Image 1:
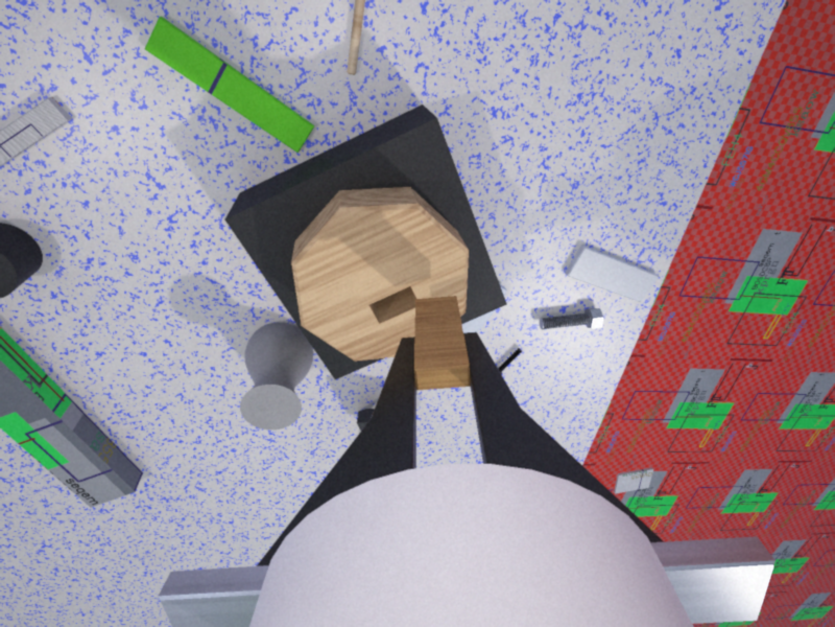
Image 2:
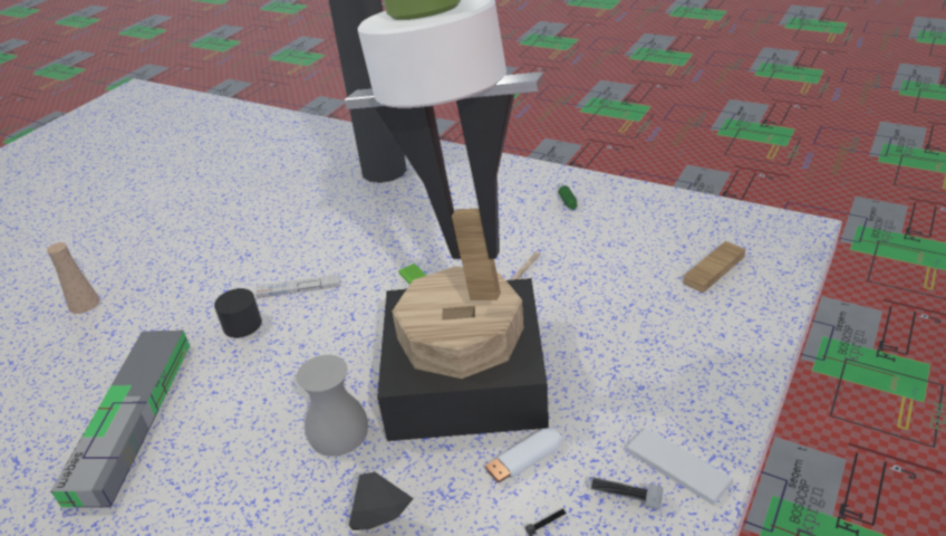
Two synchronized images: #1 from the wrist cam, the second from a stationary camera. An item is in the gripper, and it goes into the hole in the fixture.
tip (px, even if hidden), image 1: (436, 305)
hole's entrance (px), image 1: (394, 305)
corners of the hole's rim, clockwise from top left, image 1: (368, 304), (410, 286), (420, 305), (379, 323)
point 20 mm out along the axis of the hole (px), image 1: (399, 328)
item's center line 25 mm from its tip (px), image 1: (438, 331)
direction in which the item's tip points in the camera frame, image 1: [0.00, -0.42, 0.91]
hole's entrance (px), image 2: (458, 312)
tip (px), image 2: (485, 297)
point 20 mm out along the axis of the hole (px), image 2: (455, 288)
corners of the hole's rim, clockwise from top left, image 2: (442, 308), (474, 305), (475, 317), (442, 320)
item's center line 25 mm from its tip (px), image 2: (478, 262)
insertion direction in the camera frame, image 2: [0.08, 0.79, 0.61]
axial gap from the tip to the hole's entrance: 1.22 cm
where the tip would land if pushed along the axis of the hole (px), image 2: (487, 312)
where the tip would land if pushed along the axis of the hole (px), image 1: (431, 292)
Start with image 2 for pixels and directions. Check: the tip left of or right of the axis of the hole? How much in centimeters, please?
1.80 cm right
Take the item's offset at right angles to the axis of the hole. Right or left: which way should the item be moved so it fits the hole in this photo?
left
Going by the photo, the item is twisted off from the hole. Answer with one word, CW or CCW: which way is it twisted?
CW
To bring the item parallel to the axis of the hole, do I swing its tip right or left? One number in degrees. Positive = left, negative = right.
+5
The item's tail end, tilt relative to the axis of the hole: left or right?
left
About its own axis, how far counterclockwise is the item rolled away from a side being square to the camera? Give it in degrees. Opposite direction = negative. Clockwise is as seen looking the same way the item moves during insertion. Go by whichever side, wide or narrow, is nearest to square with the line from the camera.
-23
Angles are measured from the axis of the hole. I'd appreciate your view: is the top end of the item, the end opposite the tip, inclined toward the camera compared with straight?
No
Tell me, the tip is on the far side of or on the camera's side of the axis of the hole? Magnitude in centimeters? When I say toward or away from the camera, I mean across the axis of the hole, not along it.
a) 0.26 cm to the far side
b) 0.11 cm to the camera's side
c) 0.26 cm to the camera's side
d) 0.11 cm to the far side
c
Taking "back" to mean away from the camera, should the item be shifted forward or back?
back
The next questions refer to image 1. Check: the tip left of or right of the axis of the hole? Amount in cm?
1.81 cm right
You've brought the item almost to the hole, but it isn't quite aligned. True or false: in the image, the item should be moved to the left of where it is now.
True
